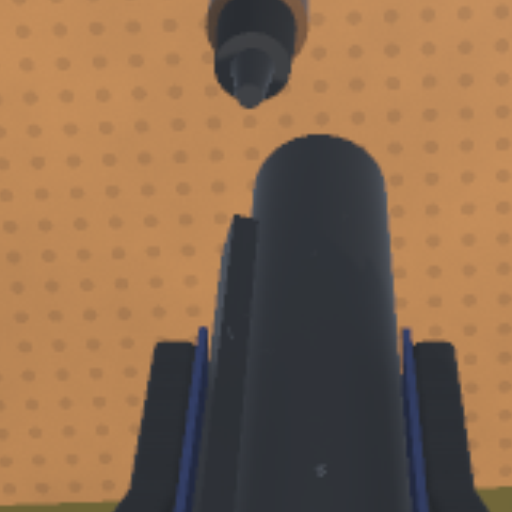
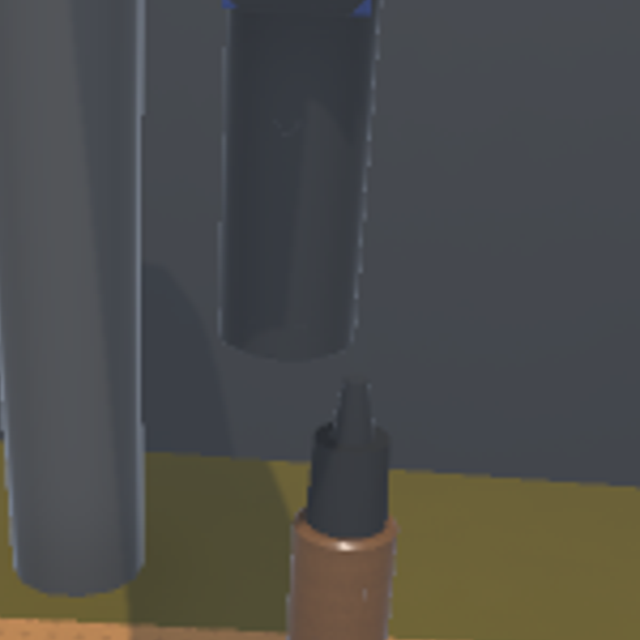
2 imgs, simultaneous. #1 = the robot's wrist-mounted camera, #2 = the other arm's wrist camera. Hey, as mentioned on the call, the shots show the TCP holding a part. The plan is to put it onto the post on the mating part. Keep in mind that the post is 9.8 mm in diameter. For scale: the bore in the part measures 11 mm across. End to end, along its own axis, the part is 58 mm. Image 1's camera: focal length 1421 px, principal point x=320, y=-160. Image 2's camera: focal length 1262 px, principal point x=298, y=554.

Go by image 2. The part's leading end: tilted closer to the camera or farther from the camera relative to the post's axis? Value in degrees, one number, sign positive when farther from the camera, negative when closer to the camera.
0

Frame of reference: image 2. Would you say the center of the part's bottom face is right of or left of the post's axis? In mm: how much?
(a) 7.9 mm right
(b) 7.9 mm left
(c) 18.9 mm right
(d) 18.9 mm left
b

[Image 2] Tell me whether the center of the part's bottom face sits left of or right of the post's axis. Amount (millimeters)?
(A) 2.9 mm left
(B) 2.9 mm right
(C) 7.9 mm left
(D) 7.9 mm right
C

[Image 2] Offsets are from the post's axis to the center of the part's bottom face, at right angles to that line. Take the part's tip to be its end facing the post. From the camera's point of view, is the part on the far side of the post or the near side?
The near side

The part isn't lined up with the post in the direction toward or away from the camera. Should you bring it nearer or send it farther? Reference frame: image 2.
Farther
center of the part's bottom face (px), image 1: x=319, y=192
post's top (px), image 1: x=249, y=96
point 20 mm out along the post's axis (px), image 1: x=239, y=192
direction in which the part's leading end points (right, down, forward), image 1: [0.00, -0.28, 0.96]
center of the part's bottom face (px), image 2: x=286, y=336
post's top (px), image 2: x=356, y=378
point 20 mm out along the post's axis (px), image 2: x=370, y=199
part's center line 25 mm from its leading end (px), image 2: x=299, y=84
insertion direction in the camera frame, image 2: [-0.05, 0.87, 0.50]
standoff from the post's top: 7.2 mm
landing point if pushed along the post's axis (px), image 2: x=283, y=400
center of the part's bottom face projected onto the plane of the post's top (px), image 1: x=319, y=158
